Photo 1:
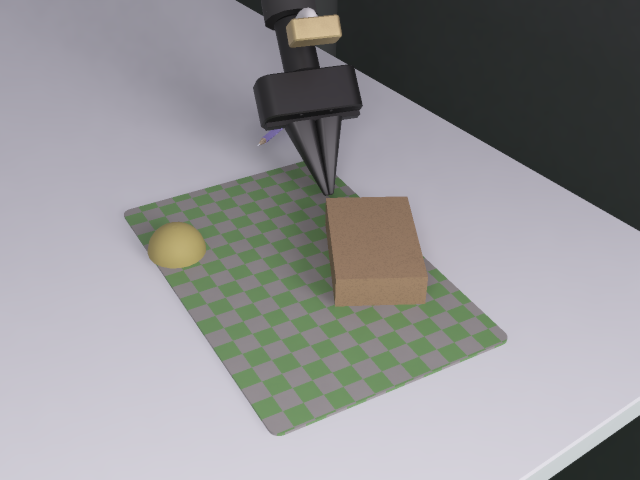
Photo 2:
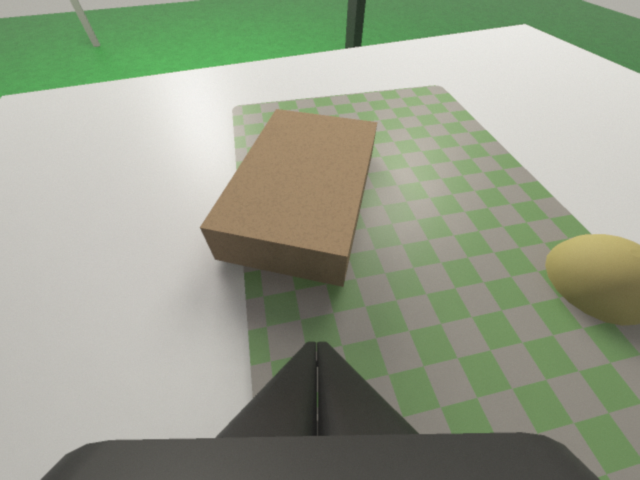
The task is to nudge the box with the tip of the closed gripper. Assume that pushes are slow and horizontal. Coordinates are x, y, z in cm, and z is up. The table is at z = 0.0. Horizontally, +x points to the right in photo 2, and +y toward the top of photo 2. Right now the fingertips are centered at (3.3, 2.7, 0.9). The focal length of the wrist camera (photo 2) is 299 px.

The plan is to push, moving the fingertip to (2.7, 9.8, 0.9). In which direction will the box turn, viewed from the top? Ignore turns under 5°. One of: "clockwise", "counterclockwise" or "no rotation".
no rotation

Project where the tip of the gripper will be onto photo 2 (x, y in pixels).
(307, 236)

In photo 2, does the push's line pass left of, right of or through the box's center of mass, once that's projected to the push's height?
Through it

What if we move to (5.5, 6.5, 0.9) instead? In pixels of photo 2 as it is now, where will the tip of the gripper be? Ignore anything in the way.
(354, 281)

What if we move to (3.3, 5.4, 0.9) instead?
(317, 297)

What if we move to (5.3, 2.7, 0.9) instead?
(356, 344)

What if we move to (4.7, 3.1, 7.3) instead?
(356, 271)

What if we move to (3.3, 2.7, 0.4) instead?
(316, 348)

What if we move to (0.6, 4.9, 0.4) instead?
(269, 309)
